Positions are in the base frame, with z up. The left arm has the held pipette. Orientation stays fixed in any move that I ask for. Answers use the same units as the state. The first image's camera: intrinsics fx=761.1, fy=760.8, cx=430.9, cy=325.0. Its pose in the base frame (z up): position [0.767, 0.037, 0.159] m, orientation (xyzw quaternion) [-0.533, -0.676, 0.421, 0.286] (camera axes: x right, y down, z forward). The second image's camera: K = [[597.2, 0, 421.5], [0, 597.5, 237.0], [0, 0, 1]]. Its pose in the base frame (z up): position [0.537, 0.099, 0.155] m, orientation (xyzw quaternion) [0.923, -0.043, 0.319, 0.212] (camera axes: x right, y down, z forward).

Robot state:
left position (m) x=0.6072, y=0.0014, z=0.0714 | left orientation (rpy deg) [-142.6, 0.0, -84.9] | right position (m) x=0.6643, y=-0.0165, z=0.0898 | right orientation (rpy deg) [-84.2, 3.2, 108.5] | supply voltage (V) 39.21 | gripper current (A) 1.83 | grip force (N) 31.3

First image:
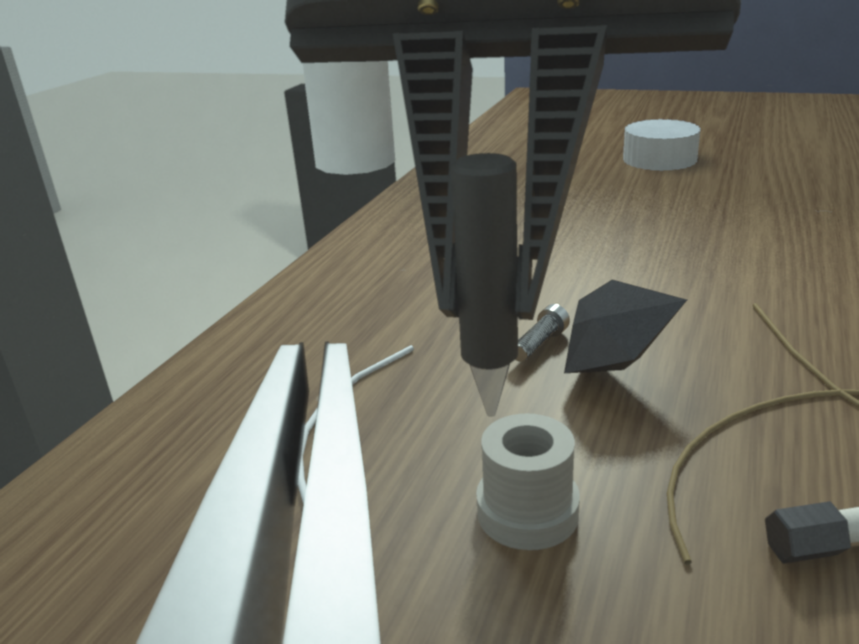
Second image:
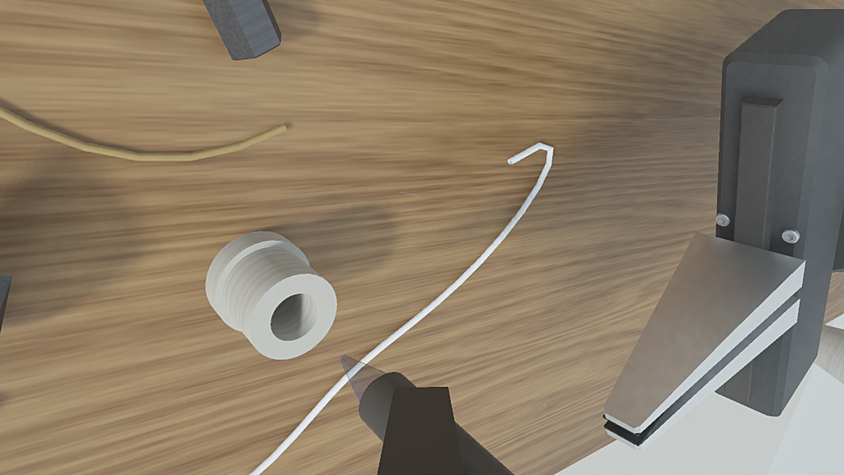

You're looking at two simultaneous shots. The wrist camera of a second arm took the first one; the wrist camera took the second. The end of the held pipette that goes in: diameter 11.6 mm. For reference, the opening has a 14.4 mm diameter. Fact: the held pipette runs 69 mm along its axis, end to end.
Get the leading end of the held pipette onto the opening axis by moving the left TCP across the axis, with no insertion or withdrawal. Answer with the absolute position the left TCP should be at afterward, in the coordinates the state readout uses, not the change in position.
x=0.5998, y=0.0100, z=0.0714

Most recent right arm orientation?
[-84.2, 3.2, 108.5]
